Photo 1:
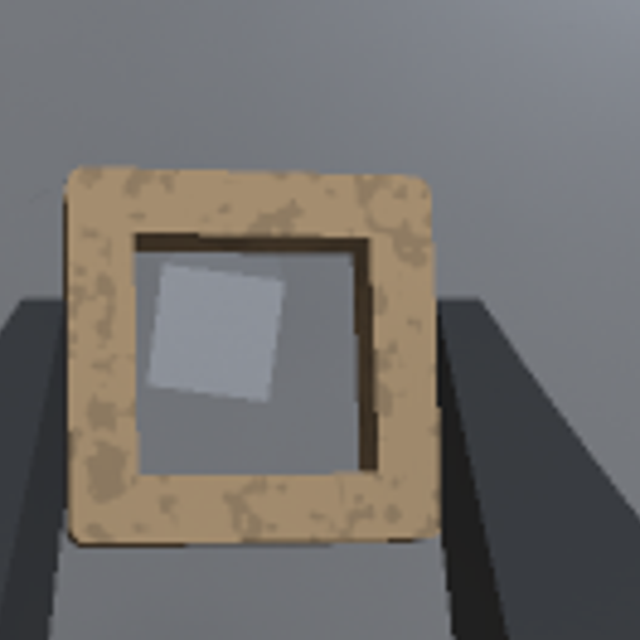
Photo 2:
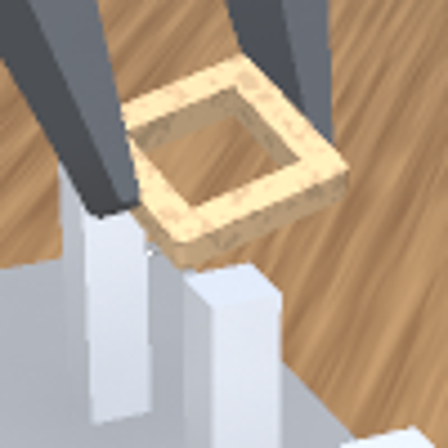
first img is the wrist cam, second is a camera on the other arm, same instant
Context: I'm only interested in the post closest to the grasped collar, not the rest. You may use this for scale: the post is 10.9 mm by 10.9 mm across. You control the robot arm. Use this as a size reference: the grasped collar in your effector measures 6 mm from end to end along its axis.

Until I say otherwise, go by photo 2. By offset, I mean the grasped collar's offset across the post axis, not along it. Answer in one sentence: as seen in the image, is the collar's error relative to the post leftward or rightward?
Its error is leftward.

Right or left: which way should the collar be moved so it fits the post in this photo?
right

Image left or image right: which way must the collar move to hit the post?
Image right

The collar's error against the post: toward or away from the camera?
Toward

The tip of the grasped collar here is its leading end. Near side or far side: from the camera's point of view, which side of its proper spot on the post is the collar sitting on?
Near side

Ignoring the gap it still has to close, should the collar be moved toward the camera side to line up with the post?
No

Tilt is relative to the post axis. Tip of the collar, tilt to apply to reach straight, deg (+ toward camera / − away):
20°

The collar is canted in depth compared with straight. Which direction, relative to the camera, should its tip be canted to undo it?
Toward the camera

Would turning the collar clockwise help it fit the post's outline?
Yes.

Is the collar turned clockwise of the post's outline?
No.

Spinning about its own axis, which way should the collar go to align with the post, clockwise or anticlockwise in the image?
It should go clockwise.
